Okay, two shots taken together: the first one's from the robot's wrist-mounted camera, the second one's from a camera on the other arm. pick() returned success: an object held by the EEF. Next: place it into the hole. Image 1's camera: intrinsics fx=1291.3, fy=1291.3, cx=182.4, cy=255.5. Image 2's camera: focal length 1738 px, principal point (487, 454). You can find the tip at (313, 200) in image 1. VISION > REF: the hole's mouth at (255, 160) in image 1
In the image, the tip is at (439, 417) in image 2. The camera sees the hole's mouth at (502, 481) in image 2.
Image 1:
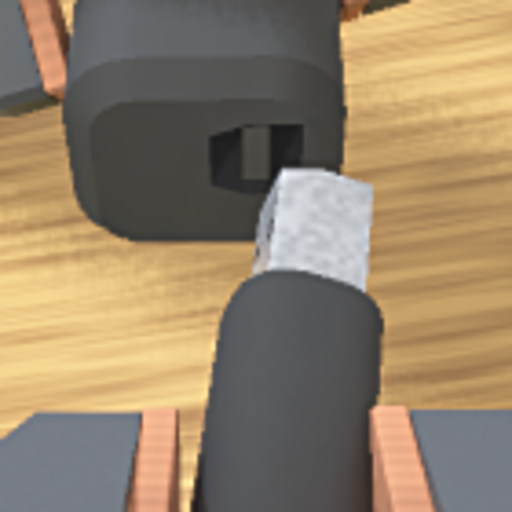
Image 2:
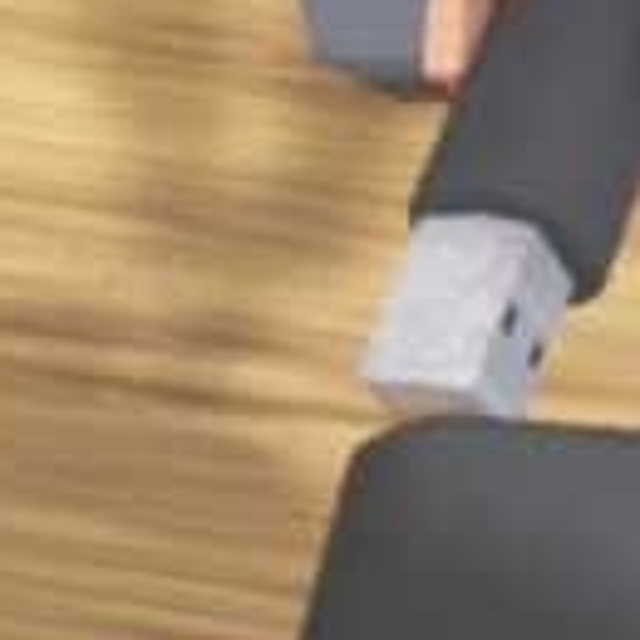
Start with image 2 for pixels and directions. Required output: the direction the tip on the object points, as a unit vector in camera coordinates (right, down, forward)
[-0.32, 0.84, -0.44]
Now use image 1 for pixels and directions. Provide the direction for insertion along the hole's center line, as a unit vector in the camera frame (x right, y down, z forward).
[0.02, -0.78, 0.63]
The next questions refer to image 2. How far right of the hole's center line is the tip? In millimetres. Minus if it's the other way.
-4.3
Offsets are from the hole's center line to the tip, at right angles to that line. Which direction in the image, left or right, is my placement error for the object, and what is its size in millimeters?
Left, 4.3 mm
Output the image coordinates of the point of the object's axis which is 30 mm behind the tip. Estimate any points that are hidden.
(589, 38)
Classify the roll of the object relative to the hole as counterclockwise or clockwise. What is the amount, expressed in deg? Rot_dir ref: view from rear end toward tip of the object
clockwise, 17.3°
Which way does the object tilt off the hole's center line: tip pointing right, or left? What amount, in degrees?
left, 6.7°
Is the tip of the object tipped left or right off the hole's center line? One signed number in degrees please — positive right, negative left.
-6.7
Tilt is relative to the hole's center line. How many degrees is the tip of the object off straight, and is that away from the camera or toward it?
2.0°, away from the camera
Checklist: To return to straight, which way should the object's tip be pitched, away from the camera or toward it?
The tip should be pitched 2.0° toward the camera.
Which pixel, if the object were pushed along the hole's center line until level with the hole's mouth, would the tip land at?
(423, 478)
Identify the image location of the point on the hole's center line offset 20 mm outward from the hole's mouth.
(565, 200)
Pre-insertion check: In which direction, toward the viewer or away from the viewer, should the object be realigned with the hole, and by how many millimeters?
Toward the viewer, 1.9 mm
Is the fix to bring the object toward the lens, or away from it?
Toward the lens, 1.9 mm.
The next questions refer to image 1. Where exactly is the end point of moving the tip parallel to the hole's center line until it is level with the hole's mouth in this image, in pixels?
(311, 164)
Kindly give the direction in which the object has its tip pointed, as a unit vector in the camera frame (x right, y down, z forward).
[0.15, -0.77, 0.62]
